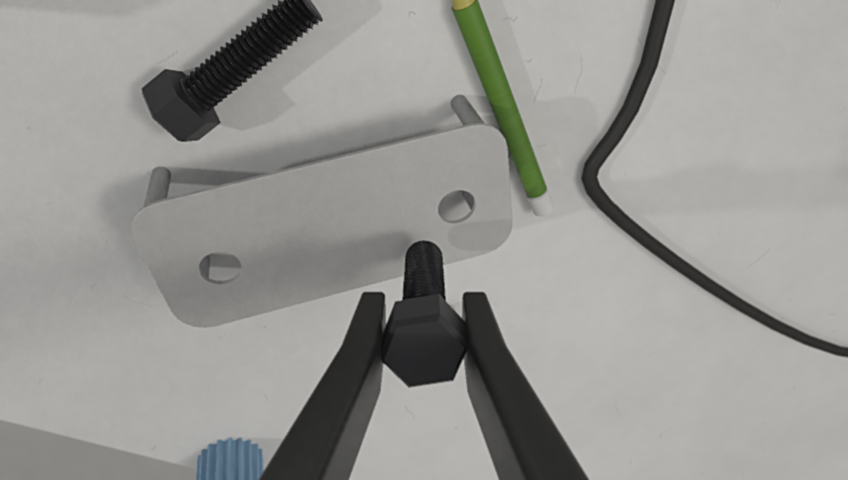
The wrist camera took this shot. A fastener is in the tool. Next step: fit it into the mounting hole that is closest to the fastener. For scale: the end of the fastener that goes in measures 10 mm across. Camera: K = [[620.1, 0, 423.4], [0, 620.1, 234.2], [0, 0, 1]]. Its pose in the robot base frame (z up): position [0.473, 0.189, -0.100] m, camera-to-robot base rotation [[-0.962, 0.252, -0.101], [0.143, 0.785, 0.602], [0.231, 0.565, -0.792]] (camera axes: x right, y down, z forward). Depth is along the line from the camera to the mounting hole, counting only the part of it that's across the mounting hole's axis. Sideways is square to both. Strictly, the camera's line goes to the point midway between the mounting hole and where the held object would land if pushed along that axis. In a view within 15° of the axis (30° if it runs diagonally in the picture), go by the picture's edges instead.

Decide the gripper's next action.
Swing the fastener's back end 8 degrees right and 17 degrees away from the camera, pivoting on its tip. Move the fastener 13 mm right and 3 mm towards the camera. Then push it straight in.
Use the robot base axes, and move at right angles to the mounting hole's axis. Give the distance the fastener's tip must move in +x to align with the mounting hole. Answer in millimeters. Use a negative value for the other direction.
-12
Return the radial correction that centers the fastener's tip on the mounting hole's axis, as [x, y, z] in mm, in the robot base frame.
[-12.4, -5.5, 0.0]
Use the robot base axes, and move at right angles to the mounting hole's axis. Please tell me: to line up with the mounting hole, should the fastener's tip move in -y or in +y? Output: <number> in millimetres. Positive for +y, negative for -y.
-6
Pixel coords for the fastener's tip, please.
(423, 256)
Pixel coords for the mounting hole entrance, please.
(456, 207)
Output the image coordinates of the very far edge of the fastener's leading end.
(430, 272)
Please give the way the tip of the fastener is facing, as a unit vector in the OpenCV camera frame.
[0.00, -0.38, 0.92]
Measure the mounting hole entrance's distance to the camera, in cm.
16.7 cm
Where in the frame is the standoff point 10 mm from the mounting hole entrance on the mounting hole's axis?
(467, 227)
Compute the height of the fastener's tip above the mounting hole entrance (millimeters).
10
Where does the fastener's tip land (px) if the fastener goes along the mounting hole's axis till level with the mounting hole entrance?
(415, 234)
